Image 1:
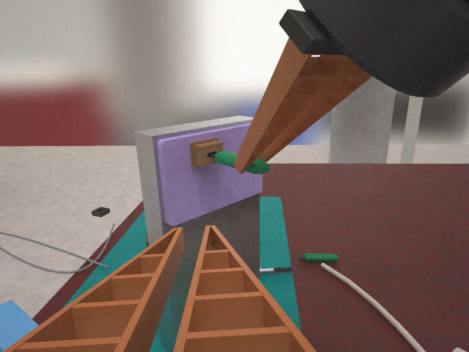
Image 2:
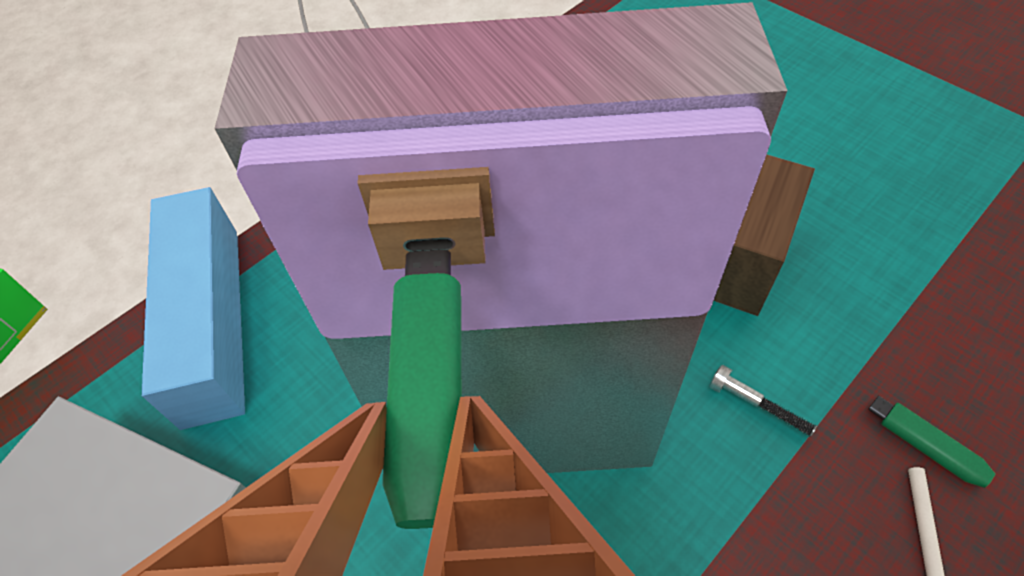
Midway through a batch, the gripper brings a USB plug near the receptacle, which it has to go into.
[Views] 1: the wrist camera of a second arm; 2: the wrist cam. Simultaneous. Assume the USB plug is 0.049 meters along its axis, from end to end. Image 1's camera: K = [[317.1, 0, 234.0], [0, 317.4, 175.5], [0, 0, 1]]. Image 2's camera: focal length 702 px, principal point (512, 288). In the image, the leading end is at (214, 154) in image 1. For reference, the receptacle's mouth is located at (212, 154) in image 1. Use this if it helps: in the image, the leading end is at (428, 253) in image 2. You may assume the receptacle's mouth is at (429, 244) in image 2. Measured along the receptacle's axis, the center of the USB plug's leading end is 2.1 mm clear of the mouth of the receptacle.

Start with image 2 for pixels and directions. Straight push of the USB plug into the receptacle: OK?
Yes. It's lined up and straight, so slide it straight in.

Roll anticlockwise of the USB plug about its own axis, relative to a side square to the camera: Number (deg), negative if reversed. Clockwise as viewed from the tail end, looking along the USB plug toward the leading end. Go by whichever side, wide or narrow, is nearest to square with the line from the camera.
9
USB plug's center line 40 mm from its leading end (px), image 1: (255, 166)
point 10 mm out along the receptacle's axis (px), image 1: (221, 156)
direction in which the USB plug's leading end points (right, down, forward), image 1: [-0.67, -0.22, 0.71]
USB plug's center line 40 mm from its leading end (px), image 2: (422, 466)
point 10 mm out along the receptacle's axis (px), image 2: (428, 289)
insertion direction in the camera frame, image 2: [-0.05, -0.83, 0.56]
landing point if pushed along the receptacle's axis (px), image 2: (428, 244)
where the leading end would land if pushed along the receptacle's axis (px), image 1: (212, 154)
